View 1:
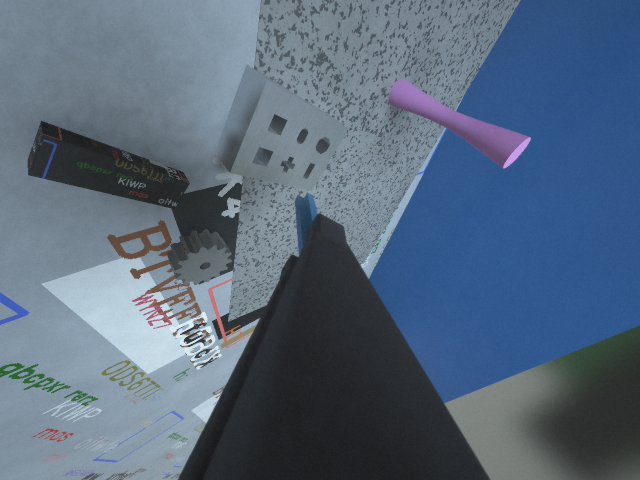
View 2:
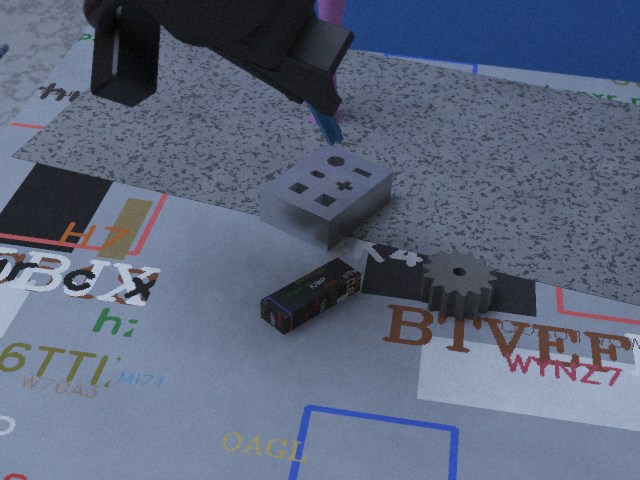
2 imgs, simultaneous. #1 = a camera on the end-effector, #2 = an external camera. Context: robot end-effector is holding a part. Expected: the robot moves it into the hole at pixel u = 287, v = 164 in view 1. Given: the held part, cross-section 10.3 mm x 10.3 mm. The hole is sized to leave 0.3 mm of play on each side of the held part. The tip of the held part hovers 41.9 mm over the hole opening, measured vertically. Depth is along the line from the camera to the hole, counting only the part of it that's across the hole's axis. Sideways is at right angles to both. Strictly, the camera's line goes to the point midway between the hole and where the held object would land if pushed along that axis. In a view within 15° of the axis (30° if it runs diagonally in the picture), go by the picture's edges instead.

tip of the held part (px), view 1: (305, 201)
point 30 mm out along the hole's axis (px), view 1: (314, 191)
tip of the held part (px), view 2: (334, 137)
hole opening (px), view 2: (344, 185)
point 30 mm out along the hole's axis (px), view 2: (347, 143)
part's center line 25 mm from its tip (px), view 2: (323, 115)
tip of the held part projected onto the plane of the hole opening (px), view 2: (330, 198)
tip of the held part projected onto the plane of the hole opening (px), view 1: (266, 160)
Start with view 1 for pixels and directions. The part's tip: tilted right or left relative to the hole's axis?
right
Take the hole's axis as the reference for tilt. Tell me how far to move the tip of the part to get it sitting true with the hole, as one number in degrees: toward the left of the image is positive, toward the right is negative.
14°
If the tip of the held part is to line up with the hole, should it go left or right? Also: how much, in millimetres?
right, 7.7 mm
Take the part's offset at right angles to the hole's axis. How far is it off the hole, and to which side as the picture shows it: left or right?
7.7 mm to the left
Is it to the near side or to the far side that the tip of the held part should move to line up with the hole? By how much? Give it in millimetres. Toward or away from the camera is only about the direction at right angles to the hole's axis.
far side, 14.4 mm
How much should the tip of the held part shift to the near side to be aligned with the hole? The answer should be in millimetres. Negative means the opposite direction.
-14.4
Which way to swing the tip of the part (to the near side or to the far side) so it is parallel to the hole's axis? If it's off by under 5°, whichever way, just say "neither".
near side
